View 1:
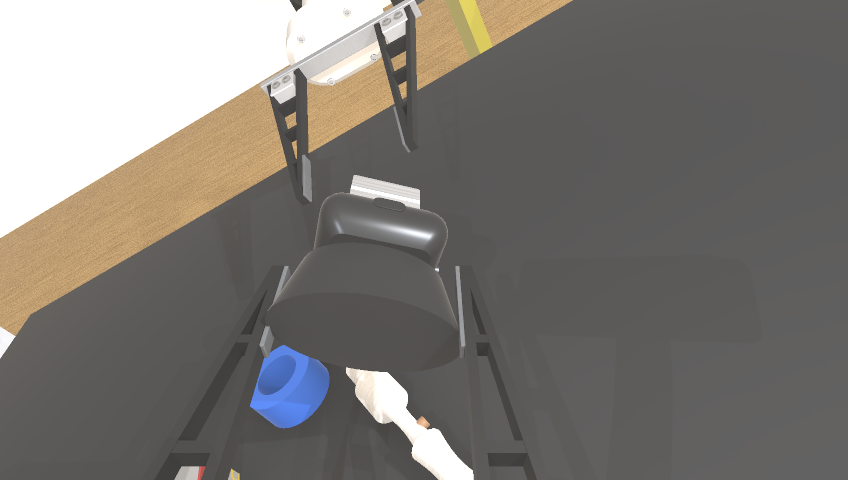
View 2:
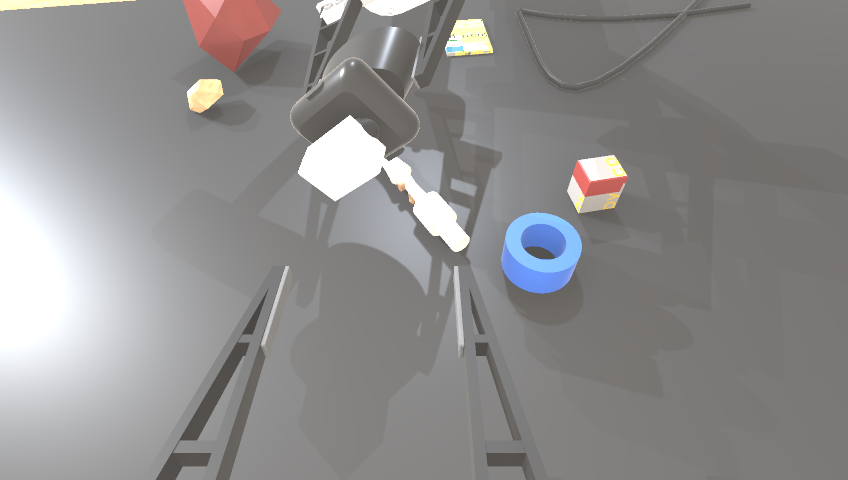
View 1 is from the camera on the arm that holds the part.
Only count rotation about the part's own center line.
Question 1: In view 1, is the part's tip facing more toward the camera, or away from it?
away
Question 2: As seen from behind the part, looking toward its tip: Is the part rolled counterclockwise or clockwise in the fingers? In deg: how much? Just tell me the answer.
clockwise, 15 deg
